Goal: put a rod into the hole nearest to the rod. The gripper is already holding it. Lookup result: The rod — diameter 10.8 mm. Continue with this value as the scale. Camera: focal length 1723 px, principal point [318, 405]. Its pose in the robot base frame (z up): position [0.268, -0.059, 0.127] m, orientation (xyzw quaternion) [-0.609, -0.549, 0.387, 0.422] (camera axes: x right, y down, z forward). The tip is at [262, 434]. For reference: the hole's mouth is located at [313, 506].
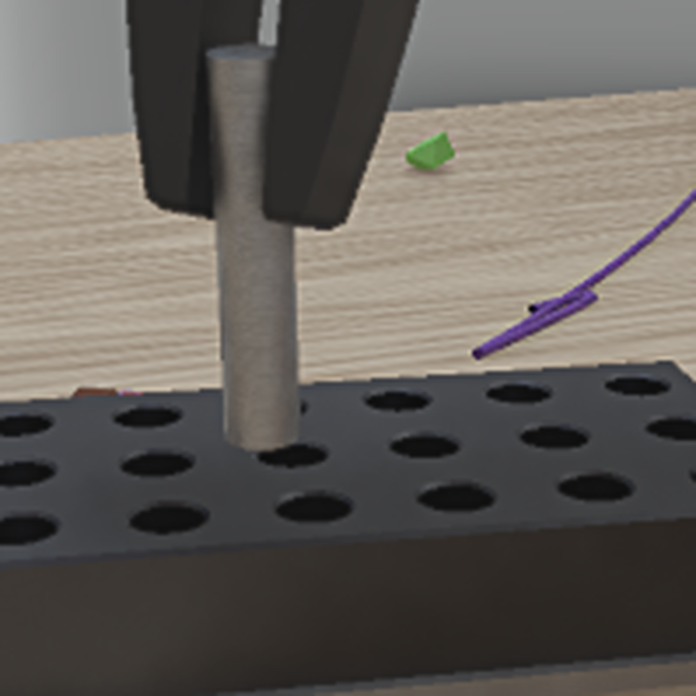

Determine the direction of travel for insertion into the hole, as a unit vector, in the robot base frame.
[0.00, 0.00, -1.00]

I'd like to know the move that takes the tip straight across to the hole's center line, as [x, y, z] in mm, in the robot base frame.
[-1.2, 7.3, 0.0]

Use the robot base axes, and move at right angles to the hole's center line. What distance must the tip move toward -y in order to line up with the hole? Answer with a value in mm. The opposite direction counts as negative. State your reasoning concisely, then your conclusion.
Move to the right ≈ 7.2 mm, along [0.08, 1.00, 0.00]
Move further from the camera ≈ 1.8 mm, along [-1.00, 0.08, 0.00]
y: 7.2 × 1.0 + 1.8 × 0.08 = 7.3 mm
=> -7.3

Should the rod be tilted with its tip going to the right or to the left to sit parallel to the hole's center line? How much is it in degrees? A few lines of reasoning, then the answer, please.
Tip at [262, 434]
50 mm back along its center line: [249, 84]
If it were straight, that would be at [255, 82]
The difference has a component of 6.3 px to the left
At about 7.59 px/mm, that's 6.3 / 7.59 = 0.8 mm
Its tail end leans asin(0.8 / 50) = 1° that way, so its tip points to the right
=> 1° left
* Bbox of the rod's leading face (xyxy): [224, 419, 300, 449]
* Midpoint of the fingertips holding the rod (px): [245, 220]
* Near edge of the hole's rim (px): [314, 521]
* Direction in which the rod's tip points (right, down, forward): [0.02, 0.92, 0.38]
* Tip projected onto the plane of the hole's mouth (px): [264, 512]
